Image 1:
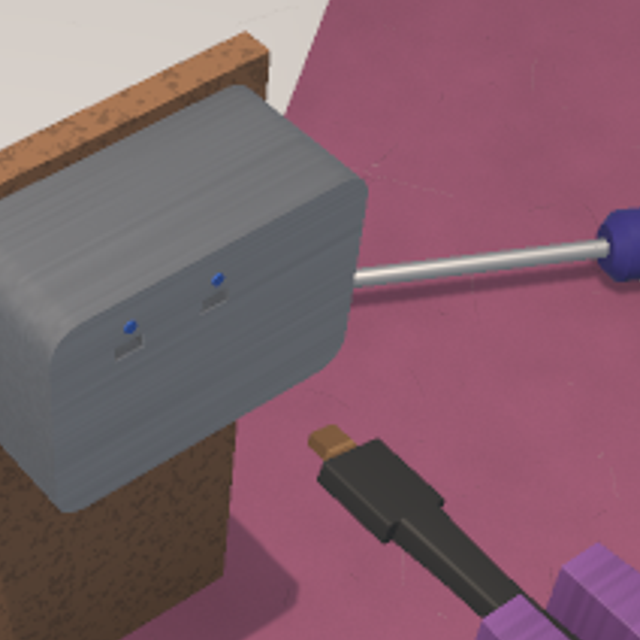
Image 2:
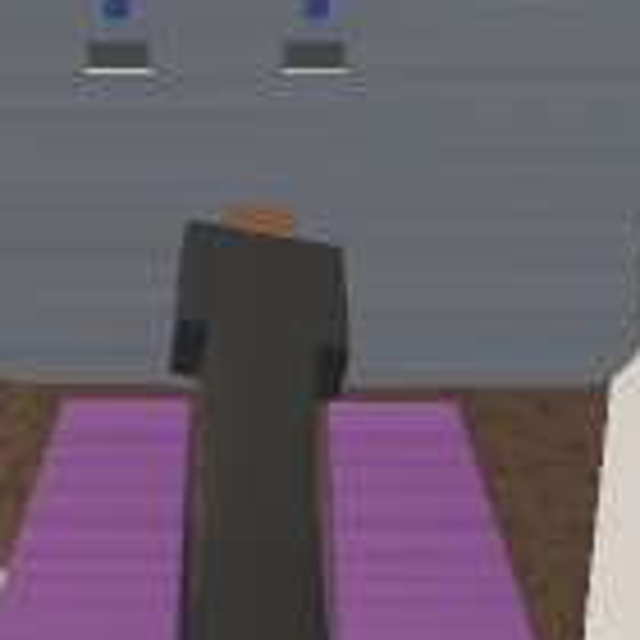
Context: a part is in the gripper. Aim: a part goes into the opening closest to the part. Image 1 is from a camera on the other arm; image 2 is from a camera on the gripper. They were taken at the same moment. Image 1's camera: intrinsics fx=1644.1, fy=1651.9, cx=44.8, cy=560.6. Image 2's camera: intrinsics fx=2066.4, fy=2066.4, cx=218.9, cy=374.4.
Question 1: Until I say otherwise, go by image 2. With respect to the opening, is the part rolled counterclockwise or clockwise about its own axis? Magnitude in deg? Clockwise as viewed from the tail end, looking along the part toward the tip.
11 degrees clockwise
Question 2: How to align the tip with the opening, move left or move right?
right
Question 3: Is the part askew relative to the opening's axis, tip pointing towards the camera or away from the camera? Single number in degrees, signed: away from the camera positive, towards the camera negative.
0
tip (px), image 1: (319, 433)
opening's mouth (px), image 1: (215, 300)
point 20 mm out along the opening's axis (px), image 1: (307, 385)
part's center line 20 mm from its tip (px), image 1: (423, 530)
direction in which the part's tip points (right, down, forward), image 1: [-0.57, -0.65, 0.50]
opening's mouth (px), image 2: (315, 57)
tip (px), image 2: (260, 218)
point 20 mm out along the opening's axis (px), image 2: (321, 169)
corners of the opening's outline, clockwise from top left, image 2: (285, 43), (345, 43), (345, 71), (284, 71)
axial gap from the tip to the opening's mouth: 27 mm
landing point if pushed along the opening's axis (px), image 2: (260, 58)
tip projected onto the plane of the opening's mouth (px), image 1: (192, 313)
